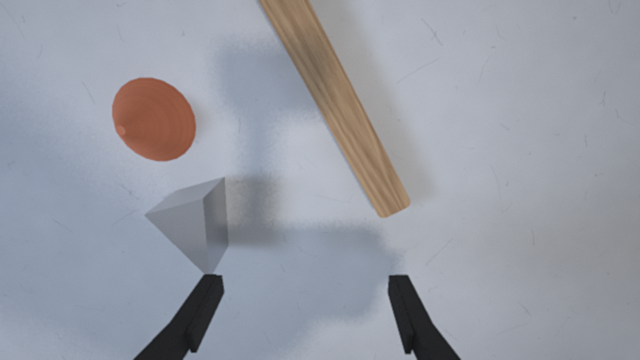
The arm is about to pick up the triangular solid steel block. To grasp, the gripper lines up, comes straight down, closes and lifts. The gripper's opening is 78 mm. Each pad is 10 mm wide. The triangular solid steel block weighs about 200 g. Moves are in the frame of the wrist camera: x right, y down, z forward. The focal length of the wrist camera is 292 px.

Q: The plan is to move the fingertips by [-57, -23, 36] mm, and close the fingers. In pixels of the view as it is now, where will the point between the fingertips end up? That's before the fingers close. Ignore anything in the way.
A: [213, 223]

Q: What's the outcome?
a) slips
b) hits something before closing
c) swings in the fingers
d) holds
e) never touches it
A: d
